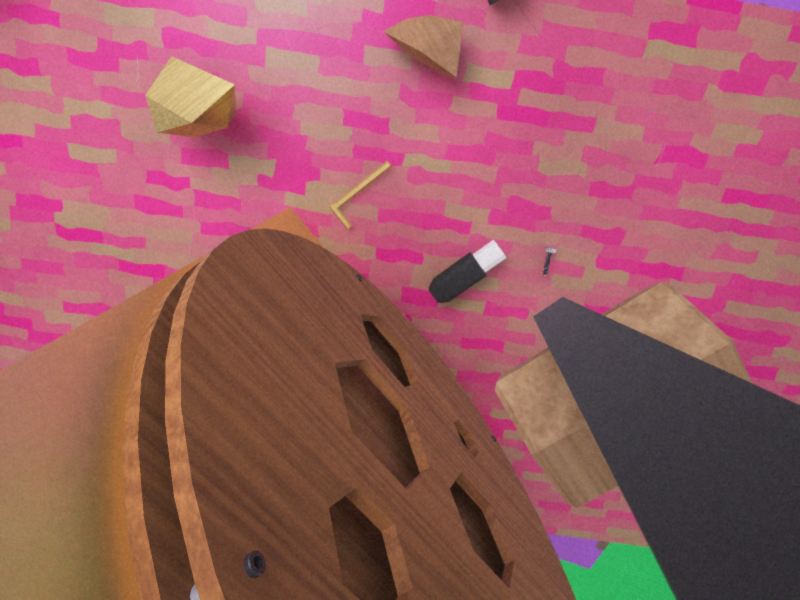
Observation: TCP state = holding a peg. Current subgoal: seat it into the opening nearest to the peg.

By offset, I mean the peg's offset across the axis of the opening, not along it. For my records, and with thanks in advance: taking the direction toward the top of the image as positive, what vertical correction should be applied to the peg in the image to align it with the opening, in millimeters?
-4 mm
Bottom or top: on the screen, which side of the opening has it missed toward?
top
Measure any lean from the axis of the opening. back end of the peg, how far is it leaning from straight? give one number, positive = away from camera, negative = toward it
+3.8°
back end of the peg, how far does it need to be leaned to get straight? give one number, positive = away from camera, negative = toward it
-3.8°
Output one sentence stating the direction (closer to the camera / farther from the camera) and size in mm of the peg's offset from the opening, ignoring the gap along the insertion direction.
The peg is 5 mm closer to the camera.
